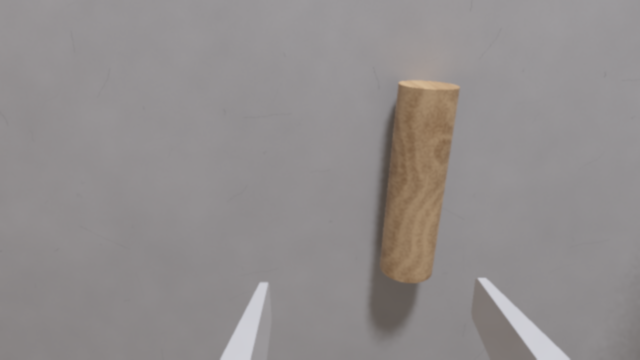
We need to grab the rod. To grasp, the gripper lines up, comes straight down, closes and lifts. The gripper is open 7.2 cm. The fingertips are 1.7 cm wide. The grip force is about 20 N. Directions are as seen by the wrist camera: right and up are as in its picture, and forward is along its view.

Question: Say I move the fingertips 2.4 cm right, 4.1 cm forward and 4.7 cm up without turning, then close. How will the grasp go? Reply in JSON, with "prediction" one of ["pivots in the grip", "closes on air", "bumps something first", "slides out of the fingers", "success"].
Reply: {"prediction": "success"}

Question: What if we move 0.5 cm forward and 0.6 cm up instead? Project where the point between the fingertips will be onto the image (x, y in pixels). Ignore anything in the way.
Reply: (369, 277)

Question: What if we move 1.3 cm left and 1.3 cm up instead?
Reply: (334, 261)

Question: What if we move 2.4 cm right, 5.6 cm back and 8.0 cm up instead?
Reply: (508, 10)

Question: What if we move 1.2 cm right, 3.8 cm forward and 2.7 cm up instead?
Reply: (388, 214)

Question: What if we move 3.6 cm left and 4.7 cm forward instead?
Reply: (281, 270)
